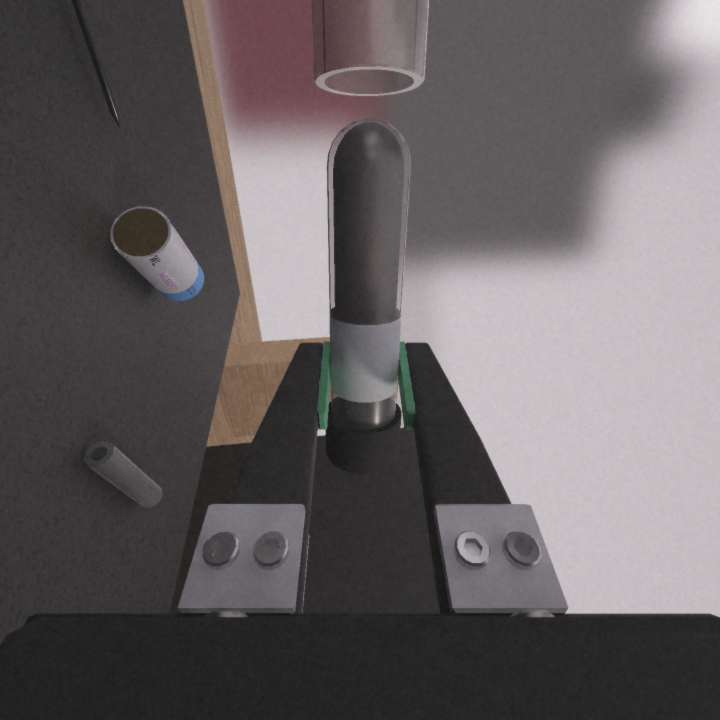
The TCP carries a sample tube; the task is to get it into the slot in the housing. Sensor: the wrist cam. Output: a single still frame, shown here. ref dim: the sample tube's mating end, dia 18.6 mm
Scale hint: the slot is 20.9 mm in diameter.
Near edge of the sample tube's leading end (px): [369, 117]
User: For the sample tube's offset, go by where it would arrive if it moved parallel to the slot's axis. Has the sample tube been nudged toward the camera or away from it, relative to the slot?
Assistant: Toward it
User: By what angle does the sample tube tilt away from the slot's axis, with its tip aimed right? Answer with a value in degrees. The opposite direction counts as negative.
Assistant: 1
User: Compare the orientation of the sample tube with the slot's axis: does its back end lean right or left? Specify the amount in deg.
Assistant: Left, 1°
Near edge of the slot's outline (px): [369, 69]
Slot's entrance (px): [368, 83]
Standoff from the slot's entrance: 9.4 mm
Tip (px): [369, 118]
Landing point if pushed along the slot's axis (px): [370, 64]
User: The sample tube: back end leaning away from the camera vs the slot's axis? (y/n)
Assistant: Yes
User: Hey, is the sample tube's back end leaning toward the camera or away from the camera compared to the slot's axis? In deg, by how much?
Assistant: Away, 3°
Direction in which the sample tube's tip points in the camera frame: [0.01, -0.90, -0.43]
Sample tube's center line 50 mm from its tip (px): [364, 337]
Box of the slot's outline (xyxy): [324, 69, 413, 94]
